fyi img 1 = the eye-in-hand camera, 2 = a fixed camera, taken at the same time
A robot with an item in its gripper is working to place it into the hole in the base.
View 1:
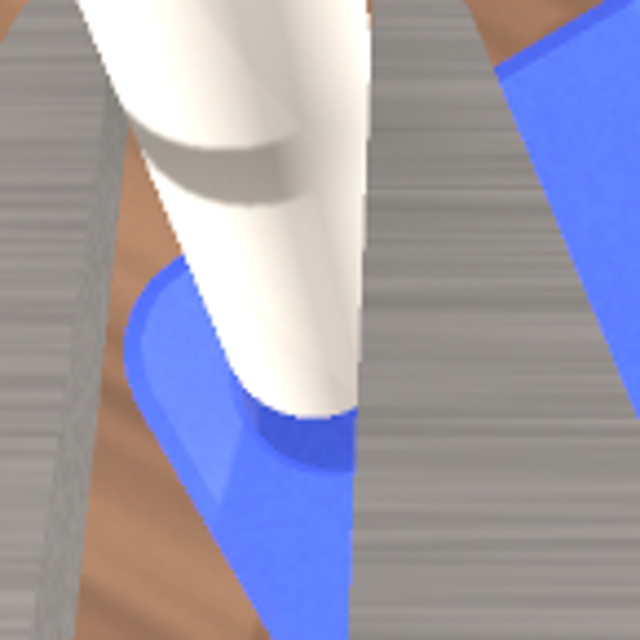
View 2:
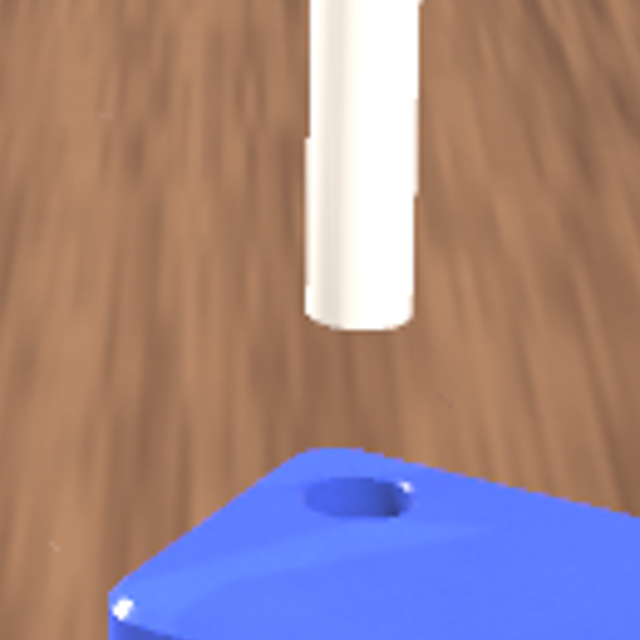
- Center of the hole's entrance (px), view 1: [329, 373]
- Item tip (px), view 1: [314, 325]
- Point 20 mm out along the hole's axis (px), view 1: [317, 323]
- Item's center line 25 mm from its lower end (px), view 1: [294, 250]
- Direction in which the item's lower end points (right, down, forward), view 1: [0.02, 0.33, 0.94]
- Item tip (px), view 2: [358, 311]
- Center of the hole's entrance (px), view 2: [357, 494]
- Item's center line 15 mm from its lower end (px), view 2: [361, 176]
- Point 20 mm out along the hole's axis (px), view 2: [361, 319]
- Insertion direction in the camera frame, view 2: [0.03, 0.96, 0.28]
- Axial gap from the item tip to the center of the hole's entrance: 21.0 mm
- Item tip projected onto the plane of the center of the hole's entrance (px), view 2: [354, 494]
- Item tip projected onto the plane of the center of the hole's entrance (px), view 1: [327, 377]

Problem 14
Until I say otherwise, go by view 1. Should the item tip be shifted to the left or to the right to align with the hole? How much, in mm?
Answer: 0.1 mm right

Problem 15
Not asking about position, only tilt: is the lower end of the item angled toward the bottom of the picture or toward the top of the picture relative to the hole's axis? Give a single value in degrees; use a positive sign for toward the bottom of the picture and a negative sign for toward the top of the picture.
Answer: 0
